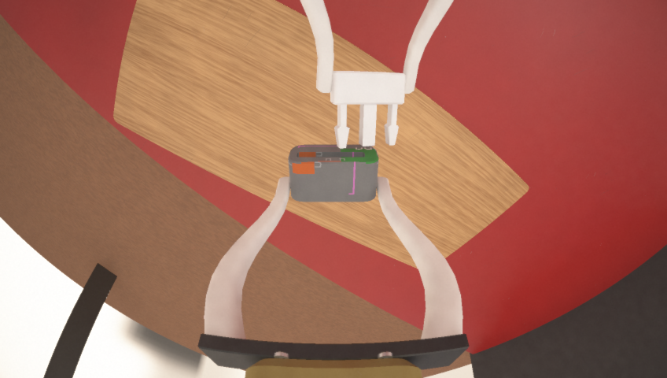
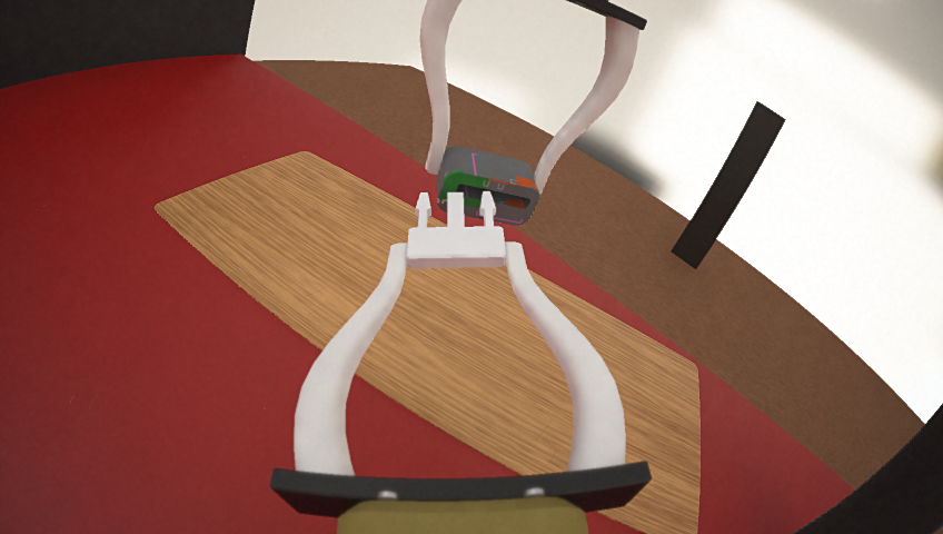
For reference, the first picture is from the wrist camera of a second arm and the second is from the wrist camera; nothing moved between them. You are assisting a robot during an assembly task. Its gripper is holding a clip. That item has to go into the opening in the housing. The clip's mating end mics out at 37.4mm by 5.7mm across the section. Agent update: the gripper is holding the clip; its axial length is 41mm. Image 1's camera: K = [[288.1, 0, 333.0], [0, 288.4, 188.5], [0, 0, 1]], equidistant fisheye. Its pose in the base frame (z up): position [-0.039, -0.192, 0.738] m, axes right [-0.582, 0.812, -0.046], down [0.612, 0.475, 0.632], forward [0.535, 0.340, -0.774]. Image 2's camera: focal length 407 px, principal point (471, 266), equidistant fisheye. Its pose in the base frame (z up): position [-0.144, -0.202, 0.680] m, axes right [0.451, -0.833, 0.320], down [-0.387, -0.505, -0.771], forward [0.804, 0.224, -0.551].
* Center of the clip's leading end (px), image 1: (366, 145)
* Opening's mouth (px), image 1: (330, 154)
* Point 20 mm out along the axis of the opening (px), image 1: (330, 120)
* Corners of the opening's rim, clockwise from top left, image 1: (297, 152), (364, 152), (365, 157), (296, 157)
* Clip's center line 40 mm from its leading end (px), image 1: (369, 73)
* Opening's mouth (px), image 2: (493, 196)
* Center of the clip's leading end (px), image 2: (455, 196)
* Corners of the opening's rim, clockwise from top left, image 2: (458, 183), (531, 199), (526, 209), (454, 195)
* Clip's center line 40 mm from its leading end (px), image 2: (456, 260)
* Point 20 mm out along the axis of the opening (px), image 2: (498, 222)
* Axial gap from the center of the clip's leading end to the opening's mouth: 5.7 mm
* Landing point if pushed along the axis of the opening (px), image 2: (454, 189)
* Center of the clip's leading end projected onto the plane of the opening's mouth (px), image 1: (366, 154)
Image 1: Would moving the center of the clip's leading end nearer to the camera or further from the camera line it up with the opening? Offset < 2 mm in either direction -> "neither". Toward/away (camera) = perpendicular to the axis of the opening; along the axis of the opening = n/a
neither
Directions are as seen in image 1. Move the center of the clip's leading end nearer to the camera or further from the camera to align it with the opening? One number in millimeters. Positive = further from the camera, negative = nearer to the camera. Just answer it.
-1.4
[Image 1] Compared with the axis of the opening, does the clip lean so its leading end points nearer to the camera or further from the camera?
Nearer
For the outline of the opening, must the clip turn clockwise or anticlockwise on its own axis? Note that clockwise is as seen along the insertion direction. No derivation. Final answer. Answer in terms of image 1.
Clockwise
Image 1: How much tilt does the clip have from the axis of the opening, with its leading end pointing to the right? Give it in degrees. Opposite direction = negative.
0
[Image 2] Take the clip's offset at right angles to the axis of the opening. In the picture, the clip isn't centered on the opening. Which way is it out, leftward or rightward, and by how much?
Leftward, 18.7 mm
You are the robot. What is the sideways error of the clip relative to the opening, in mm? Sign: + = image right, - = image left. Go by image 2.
-18.7 mm
